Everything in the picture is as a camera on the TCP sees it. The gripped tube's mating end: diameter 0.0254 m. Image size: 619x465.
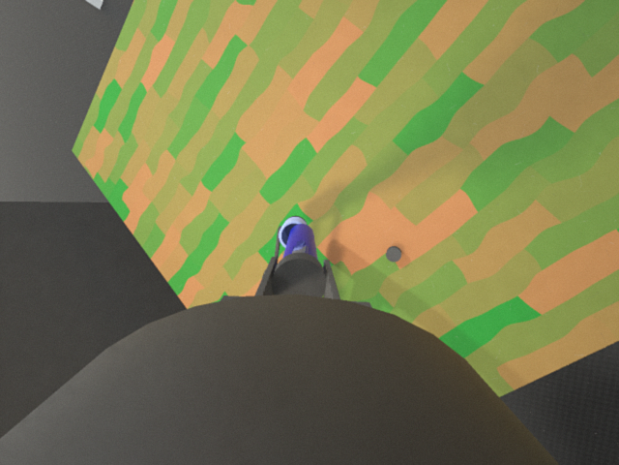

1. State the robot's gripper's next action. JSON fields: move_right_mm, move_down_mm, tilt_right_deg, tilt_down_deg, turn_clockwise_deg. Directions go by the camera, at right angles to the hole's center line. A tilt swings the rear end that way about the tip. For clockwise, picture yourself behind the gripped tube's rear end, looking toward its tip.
{"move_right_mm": -8.2, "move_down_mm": 0.7, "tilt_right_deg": 1, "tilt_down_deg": -4, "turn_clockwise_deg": 0}
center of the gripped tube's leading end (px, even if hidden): [301, 235]
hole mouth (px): [294, 235]
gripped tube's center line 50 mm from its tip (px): [301, 249]
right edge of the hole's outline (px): [306, 235]
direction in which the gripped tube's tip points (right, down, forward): [-0.05, -0.23, 0.97]
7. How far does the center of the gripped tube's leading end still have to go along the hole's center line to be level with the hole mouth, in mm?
Unclear from nearly end-on: about 0 to 20 mm. A look from the side would settle it.
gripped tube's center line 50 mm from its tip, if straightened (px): [301, 244]
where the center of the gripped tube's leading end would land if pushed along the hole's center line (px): [301, 235]
